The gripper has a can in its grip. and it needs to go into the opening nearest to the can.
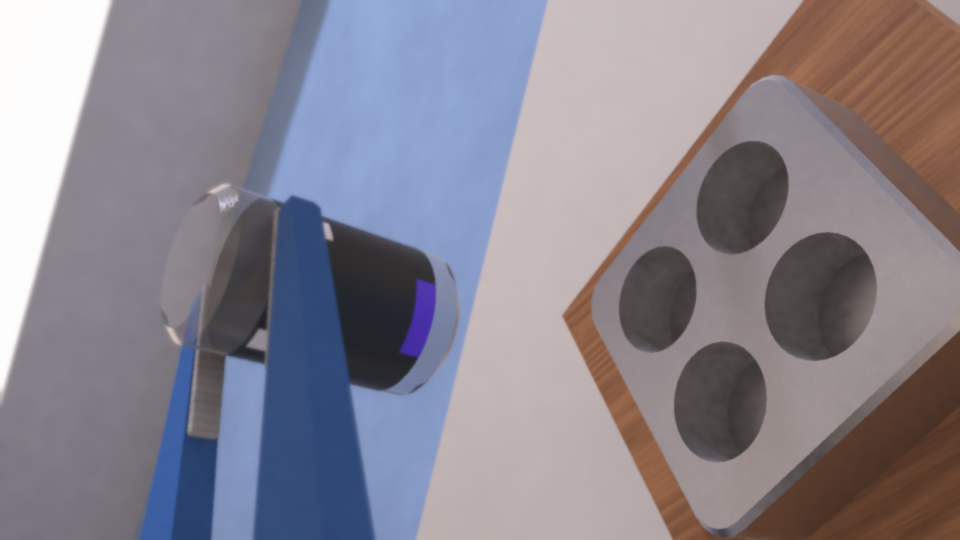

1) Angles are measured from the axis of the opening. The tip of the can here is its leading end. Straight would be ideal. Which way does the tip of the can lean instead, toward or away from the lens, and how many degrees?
Away from the lens, 3°
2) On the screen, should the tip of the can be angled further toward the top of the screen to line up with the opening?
Yes
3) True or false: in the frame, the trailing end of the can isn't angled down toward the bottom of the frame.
True
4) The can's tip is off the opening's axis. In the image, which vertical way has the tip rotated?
Down
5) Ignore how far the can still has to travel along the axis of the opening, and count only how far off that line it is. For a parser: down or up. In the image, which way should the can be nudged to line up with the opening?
down
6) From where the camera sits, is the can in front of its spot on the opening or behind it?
in front
